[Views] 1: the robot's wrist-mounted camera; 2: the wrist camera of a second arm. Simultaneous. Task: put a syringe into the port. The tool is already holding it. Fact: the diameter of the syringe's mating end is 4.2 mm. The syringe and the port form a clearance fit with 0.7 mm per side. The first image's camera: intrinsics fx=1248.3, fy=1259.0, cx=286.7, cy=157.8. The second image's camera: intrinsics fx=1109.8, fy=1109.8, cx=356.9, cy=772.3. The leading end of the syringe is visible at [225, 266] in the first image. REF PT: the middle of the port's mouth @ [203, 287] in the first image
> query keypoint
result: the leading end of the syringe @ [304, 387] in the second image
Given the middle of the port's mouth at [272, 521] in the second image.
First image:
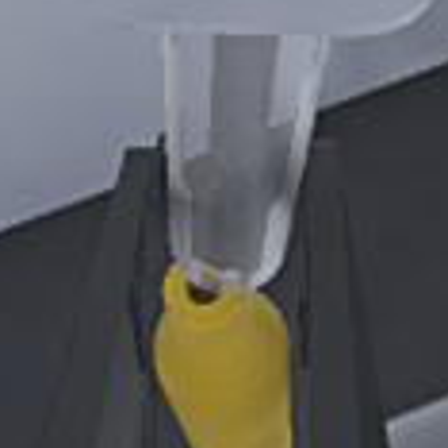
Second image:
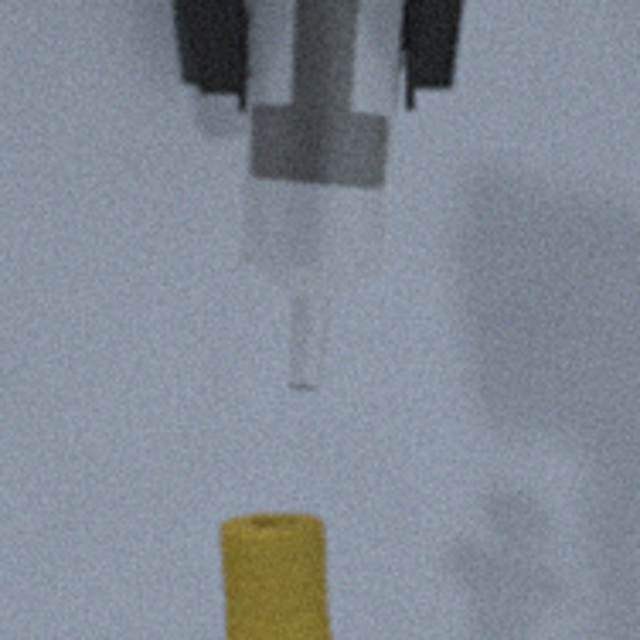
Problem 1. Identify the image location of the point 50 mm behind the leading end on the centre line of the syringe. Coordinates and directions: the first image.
[239, 112]
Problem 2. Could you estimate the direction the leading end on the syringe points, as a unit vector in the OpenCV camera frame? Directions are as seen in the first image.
[-0.07, 0.38, 0.92]
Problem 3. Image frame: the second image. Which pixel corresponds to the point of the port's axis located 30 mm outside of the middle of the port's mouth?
[255, 225]
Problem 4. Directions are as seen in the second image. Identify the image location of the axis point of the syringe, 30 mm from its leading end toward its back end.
[324, 52]
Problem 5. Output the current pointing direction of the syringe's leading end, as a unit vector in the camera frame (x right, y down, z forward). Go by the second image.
[-0.08, 0.89, 0.45]
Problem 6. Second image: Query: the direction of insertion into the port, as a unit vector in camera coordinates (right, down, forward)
[0.02, 0.91, 0.42]
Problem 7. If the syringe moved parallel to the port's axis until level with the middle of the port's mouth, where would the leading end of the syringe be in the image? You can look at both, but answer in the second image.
[310, 525]
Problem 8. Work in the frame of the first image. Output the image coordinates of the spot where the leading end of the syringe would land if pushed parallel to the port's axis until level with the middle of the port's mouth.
[233, 300]
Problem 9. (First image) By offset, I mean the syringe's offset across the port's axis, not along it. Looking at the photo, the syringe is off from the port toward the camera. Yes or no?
Yes
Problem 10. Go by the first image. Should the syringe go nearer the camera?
No
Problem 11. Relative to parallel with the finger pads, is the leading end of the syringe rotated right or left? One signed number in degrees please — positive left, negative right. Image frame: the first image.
6
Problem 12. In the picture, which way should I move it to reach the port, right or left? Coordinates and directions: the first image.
left
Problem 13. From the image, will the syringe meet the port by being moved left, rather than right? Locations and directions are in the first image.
Yes
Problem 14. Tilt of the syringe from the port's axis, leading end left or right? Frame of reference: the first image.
Left
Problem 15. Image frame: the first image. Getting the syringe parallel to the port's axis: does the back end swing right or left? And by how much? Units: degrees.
Left, 5°
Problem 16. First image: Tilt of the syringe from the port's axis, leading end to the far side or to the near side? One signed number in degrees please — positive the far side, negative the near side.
4
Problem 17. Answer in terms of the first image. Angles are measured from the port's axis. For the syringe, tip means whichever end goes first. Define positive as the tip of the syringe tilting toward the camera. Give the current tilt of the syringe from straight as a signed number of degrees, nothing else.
-4
